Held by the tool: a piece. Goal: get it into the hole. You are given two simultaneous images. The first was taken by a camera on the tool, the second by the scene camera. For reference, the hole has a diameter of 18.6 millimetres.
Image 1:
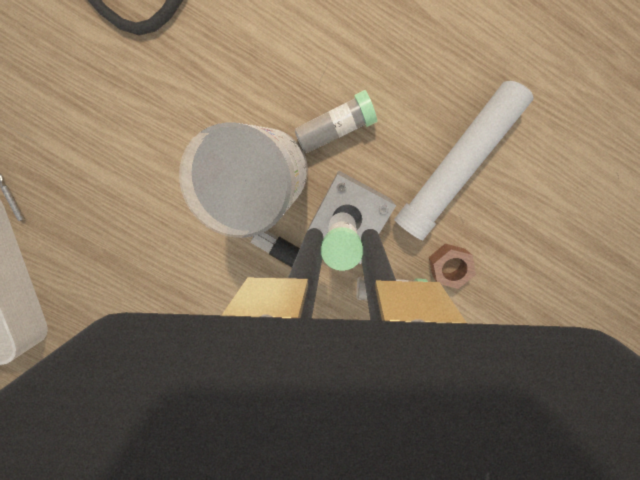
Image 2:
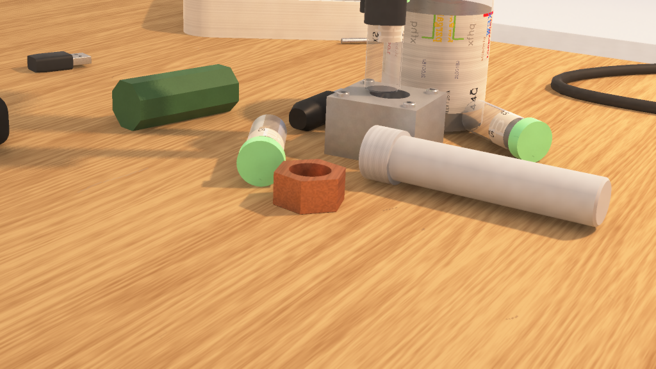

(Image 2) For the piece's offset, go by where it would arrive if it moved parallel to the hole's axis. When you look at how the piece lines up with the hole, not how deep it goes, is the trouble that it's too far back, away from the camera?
Yes
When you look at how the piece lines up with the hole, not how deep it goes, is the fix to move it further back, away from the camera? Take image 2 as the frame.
No
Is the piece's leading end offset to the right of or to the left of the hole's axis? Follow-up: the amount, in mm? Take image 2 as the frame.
3.7 mm left
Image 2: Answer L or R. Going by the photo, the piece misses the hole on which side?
L
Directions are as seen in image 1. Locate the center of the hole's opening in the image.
(347, 219)
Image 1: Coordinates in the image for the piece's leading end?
(342, 225)
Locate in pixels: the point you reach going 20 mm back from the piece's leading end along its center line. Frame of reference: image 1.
(342, 234)
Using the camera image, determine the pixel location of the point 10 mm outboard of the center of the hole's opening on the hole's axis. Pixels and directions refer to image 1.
(347, 223)
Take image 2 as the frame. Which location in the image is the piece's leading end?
(382, 89)
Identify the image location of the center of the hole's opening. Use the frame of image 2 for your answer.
(389, 93)
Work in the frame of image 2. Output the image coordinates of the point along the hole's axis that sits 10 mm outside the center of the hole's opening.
(391, 72)
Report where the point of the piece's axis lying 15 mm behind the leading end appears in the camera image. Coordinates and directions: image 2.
(384, 57)
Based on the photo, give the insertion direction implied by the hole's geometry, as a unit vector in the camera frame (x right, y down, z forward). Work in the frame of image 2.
[-0.04, 0.94, 0.33]
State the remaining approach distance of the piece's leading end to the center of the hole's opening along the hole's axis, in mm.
1.2 mm
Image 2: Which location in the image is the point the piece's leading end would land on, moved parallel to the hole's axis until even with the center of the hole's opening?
(381, 91)
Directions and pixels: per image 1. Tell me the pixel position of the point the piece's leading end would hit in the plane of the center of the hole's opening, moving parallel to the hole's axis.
(342, 224)
